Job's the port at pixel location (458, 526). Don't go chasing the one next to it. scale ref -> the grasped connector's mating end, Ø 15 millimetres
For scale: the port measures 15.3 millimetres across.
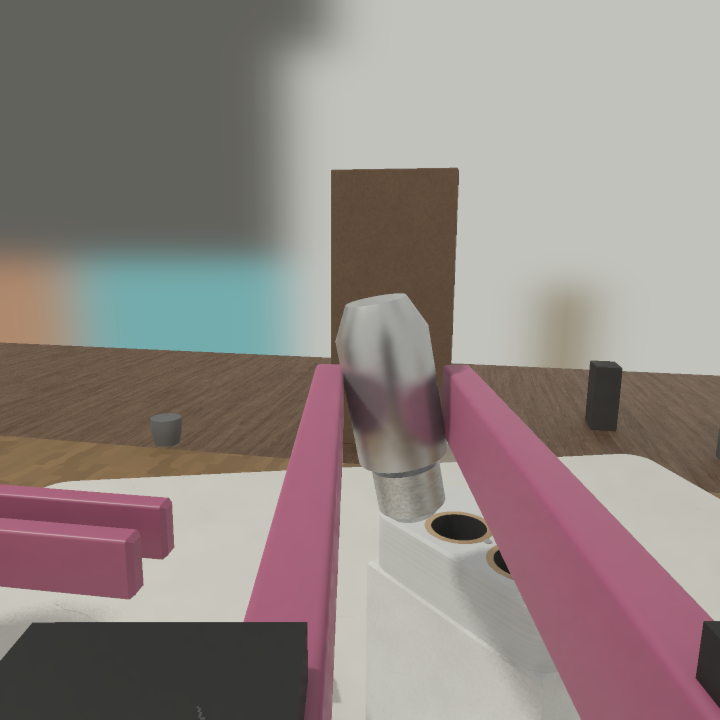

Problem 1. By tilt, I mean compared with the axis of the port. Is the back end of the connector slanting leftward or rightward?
It slants leftward.
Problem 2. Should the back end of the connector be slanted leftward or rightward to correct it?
It should be slanted rightward.
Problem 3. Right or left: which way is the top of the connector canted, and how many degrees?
Left, 10.6 degrees
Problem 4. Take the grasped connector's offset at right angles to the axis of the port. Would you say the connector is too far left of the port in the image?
Yes
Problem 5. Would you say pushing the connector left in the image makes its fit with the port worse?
Yes
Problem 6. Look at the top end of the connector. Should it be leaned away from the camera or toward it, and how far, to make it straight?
Away from the camera, 3.3 degrees
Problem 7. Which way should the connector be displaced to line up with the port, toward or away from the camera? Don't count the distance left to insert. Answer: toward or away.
away
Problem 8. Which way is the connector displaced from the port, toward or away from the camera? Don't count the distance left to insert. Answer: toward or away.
toward
